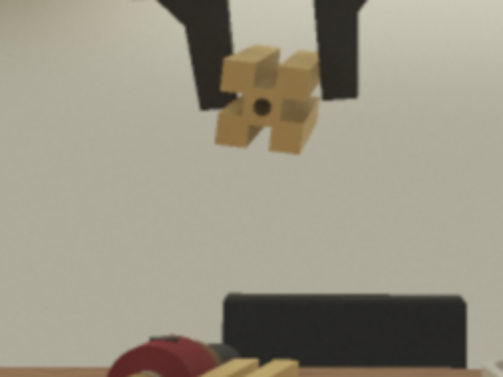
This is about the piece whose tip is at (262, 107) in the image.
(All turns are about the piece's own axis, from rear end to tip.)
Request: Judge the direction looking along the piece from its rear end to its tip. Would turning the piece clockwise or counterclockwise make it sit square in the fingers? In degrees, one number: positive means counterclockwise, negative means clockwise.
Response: -12
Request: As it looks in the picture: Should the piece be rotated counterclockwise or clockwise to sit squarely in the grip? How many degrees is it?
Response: 12 deg counterclockwise
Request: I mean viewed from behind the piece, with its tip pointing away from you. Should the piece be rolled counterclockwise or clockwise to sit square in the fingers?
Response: clockwise
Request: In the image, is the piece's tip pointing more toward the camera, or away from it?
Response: toward
